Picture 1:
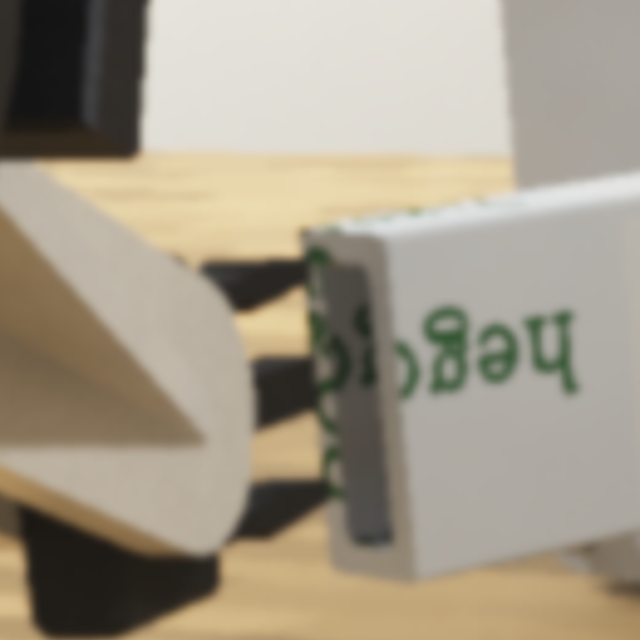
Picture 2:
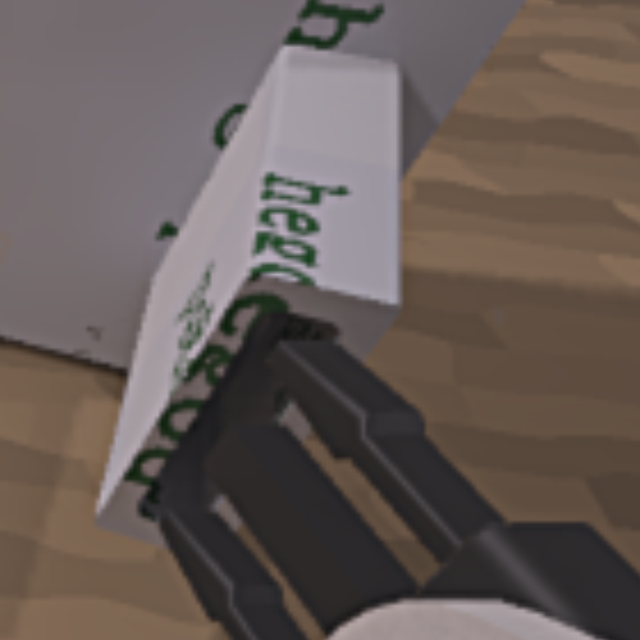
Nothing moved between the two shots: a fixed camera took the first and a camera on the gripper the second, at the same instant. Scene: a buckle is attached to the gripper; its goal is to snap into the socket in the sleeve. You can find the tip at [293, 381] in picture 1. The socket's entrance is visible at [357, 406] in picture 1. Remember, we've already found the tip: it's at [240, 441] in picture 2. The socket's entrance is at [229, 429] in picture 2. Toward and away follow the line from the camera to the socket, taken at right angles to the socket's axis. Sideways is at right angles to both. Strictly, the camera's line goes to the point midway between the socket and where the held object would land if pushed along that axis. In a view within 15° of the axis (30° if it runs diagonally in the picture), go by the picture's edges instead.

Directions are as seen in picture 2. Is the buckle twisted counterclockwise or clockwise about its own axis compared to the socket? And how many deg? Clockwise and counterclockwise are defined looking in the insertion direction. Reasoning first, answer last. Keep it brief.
Across its tip, its midline runs from [181, 527] to [309, 340]
Matched to the socket, that would run from [181, 527] to [309, 340]
So it's rolled about 0°
=> 0°
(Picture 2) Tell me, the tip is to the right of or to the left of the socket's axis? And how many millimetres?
Right, 0.9 mm
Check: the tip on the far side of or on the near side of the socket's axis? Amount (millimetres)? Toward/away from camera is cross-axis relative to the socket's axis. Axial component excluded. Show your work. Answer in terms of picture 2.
Picture 2: tip at [240, 441], socket at [229, 429]
Picture 1: tip at [293, 381], socket at [357, 406]
Let g be the gap along the axis, d the offset away from picture 2's camera, and s the offset to the right in picture 2
s ≈ 0.9 mm
In picture 2 it looks 0.9 mm out along the axis: 0.54 g + 0.84 d - 0.01 s = 0.9
In picture 1 it looks 4.4 mm out along the axis: 0.79 g - 0.11 d - 0.6 s = 4.4
Solving: g = 5.9 mm, d = -2.7 mm
=> Near side, 2.7 mm
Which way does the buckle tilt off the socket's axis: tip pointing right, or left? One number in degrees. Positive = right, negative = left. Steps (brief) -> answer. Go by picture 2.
Tip at [240, 441]
10 mm back along its center line: [303, 522]
If it were straight, that would be at [230, 514]
The difference has a component of 74.5 px right
At about 16.2 px/mm, that's 74.5 / 16.2 = 4.6 mm
Its back end leans asin(4.6 / 10) = 27° that way, so its tip points left
=> -27
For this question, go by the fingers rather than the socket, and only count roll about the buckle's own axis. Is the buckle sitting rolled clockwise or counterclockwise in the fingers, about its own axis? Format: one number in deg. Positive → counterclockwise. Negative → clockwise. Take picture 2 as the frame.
0
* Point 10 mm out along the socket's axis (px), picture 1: [254, 426]
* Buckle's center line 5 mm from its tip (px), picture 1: [266, 390]
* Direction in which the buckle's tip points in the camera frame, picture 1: [0.23, -0.30, 0.92]
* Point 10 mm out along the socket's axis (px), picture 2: [218, 497]
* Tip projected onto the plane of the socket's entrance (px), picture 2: [245, 402]
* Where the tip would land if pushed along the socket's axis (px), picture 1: [353, 370]
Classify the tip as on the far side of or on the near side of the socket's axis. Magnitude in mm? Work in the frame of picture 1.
Near side, 0.4 mm
